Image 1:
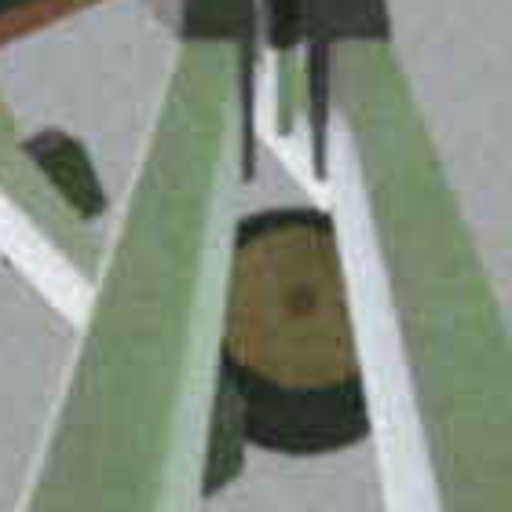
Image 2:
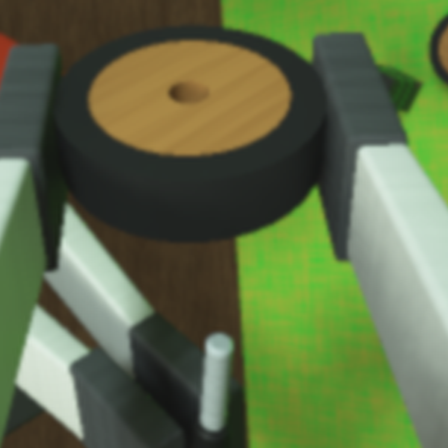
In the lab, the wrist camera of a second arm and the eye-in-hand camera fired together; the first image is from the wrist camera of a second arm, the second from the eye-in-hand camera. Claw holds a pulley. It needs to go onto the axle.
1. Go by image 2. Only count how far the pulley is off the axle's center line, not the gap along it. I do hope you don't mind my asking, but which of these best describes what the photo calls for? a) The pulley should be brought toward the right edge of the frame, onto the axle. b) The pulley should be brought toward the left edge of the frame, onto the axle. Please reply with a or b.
a
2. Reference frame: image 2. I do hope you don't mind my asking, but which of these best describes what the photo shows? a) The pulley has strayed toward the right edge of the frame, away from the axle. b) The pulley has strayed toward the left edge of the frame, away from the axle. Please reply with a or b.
b
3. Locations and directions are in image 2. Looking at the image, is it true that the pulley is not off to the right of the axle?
Yes
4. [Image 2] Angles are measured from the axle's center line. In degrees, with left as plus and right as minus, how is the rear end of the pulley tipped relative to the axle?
+3.6°
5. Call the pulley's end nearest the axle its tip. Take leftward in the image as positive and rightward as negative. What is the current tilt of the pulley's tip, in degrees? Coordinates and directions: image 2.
-3.6°
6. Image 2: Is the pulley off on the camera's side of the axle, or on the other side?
the other side
